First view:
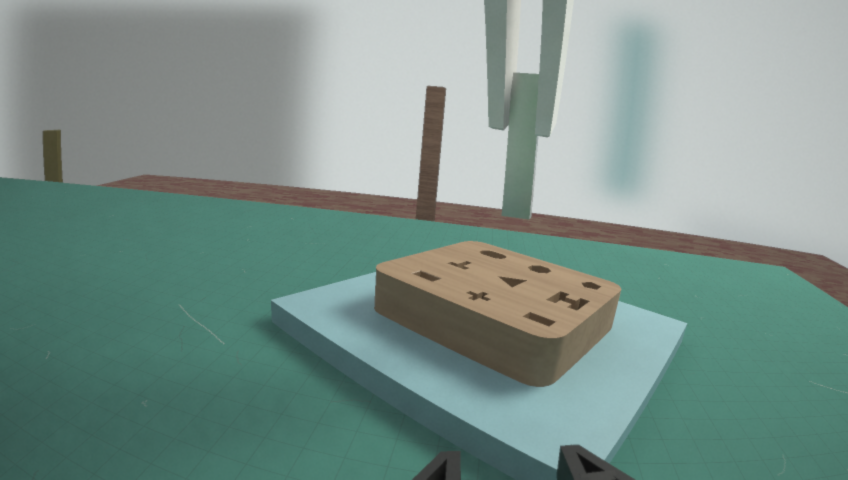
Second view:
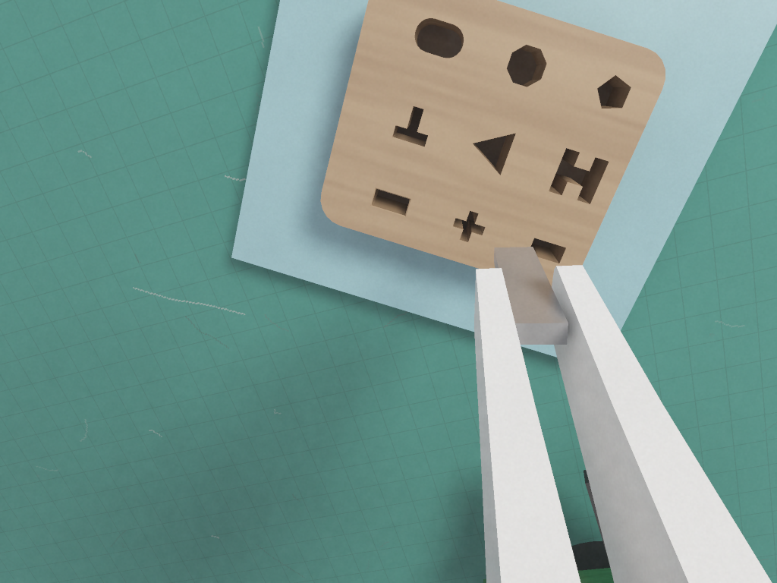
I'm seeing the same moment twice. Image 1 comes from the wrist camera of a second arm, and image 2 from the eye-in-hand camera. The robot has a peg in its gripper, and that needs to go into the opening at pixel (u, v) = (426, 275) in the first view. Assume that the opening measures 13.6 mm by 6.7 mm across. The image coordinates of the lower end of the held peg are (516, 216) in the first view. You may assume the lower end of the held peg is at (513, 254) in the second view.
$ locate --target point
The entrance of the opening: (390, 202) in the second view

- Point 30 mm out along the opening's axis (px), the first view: (431, 216)
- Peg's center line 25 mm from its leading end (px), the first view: (521, 157)
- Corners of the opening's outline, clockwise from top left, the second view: (376, 188), (410, 199), (404, 215), (371, 205)
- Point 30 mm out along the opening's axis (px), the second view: (382, 220)
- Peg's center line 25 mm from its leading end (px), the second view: (521, 280)
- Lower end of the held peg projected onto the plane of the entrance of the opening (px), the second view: (500, 225)
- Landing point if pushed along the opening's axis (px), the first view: (504, 301)
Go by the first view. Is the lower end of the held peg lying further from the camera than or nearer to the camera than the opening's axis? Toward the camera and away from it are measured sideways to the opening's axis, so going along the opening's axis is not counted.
Nearer
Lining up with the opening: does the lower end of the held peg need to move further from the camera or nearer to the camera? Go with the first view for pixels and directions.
Further
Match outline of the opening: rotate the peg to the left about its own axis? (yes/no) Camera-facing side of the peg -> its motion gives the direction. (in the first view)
Yes
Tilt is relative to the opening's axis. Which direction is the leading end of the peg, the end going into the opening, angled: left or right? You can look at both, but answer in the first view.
right
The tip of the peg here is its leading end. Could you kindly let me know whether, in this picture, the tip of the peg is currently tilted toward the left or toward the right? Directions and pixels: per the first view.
The tip is tilted toward the right.
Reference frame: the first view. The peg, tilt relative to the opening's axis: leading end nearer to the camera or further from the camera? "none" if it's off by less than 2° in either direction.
none
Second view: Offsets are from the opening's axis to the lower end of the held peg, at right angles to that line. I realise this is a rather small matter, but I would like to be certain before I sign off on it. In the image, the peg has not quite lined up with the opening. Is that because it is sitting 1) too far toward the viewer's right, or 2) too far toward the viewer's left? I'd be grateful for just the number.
1
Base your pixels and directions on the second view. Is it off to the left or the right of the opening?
right
